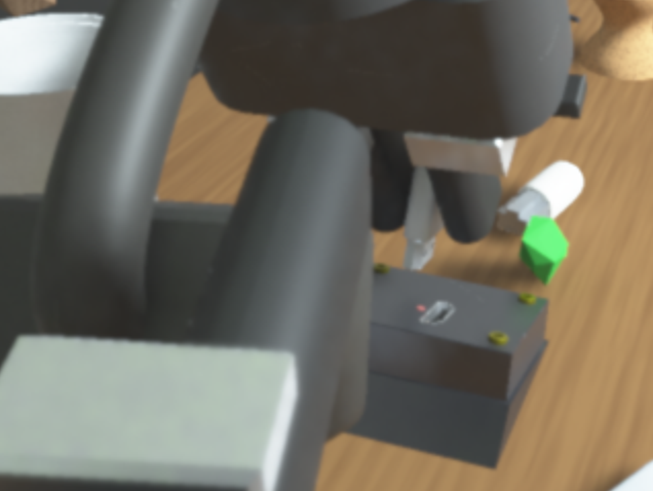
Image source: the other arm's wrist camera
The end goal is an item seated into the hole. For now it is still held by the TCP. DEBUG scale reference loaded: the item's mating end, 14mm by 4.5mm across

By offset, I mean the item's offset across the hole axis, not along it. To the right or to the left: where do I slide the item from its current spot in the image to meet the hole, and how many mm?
To the right, 7 mm
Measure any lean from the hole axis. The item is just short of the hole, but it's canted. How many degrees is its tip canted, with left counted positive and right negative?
+4°
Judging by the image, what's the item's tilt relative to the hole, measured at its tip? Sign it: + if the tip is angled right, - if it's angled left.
-4°
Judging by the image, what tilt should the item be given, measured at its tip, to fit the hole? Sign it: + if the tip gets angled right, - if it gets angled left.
4°
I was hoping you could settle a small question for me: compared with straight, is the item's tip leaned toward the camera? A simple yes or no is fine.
No
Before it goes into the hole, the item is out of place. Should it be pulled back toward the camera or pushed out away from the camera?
Pulled back
